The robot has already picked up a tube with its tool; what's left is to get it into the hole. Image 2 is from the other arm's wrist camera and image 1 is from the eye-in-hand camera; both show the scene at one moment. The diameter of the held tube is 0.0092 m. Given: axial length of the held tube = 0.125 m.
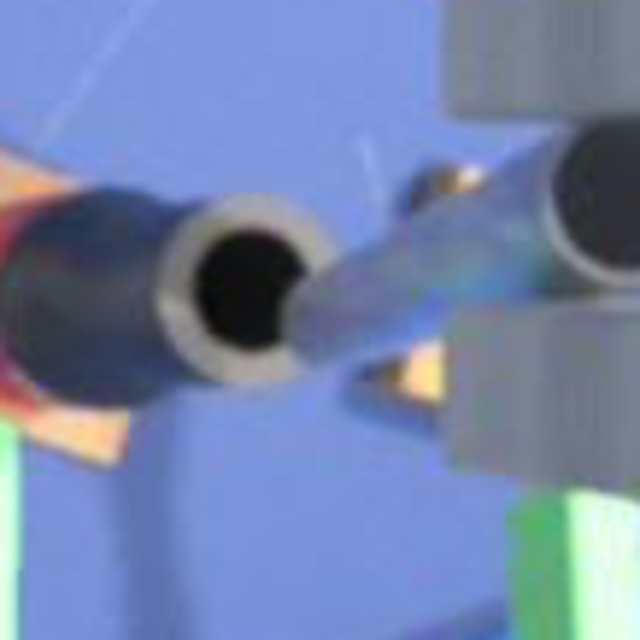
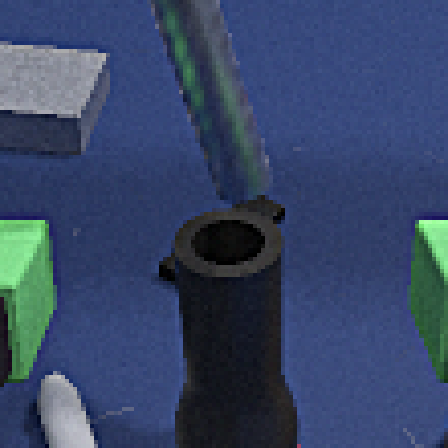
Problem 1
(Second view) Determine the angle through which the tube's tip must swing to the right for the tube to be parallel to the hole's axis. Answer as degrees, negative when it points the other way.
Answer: -14

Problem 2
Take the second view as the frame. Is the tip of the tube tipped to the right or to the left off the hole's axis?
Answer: right

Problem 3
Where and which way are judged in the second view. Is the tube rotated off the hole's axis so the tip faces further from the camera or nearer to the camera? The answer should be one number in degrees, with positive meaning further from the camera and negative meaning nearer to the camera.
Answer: -1

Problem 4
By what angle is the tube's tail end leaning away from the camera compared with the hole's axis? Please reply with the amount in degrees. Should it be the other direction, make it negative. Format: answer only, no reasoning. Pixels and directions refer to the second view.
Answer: 1

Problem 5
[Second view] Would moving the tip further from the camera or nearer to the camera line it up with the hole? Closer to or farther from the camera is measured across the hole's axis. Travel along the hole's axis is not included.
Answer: further

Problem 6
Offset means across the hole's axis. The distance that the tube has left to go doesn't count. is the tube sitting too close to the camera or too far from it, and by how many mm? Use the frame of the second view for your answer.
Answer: too close to the camera, 3 mm
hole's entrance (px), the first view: [252, 290]
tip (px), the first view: [330, 322]
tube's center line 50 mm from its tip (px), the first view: [410, 287]
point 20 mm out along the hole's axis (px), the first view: [325, 285]
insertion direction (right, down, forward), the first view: [-0.43, 0.05, 0.90]
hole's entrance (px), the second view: [228, 241]
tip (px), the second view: [244, 184]
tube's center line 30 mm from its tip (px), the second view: [186, 11]
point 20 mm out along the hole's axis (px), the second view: [223, 141]
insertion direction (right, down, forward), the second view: [0.03, 0.76, 0.64]
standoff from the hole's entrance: 14 mm
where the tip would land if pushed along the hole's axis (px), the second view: [246, 251]
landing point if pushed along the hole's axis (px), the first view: [280, 323]

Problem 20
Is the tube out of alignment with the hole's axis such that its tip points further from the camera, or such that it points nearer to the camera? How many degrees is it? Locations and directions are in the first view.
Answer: further, 14 degrees
